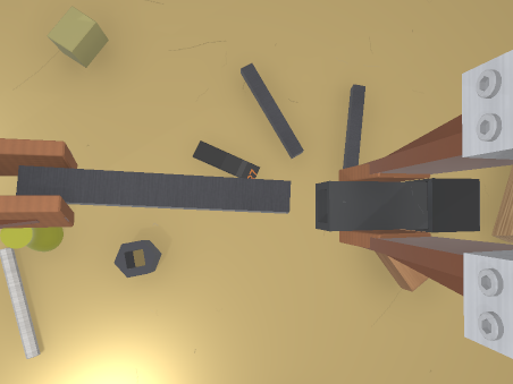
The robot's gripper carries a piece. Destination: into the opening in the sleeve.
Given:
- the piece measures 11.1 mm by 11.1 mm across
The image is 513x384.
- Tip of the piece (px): x=289, y=197
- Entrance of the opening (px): x=322, y=206
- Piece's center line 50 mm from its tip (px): x=144, y=190
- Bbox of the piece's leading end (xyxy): [287, 180, 290, 213]
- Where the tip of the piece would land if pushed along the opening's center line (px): x=325, y=197
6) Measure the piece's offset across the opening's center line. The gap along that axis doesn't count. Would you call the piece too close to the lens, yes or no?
Yes
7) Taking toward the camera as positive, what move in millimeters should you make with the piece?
-4.6 mm
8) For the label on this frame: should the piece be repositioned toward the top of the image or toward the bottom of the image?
Bottom
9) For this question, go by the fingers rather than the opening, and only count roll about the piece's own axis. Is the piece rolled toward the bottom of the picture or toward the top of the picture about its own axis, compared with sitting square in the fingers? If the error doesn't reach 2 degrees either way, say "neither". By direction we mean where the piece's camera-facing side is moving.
Down
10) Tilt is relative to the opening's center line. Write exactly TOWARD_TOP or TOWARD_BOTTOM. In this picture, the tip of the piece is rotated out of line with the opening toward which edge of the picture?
TOWARD_BOTTOM
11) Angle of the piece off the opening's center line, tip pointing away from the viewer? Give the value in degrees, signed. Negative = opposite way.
-8
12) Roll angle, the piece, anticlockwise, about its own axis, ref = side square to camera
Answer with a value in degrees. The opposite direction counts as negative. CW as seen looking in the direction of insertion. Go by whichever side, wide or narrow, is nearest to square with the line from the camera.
+5
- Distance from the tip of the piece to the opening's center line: 5.6 mm
